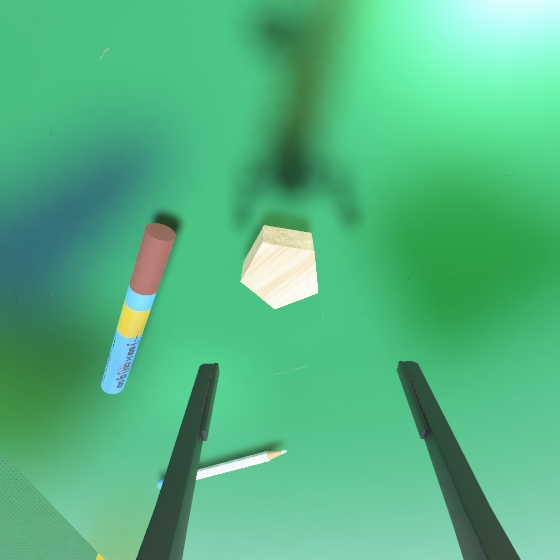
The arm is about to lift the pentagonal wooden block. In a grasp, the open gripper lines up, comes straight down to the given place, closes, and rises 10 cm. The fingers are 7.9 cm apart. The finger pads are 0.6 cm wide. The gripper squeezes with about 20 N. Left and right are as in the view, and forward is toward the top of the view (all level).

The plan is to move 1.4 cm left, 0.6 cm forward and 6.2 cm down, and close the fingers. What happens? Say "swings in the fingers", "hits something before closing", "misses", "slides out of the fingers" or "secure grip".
secure grip

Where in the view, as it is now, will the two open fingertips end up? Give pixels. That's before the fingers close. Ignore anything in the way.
(210, 277) and (346, 275)
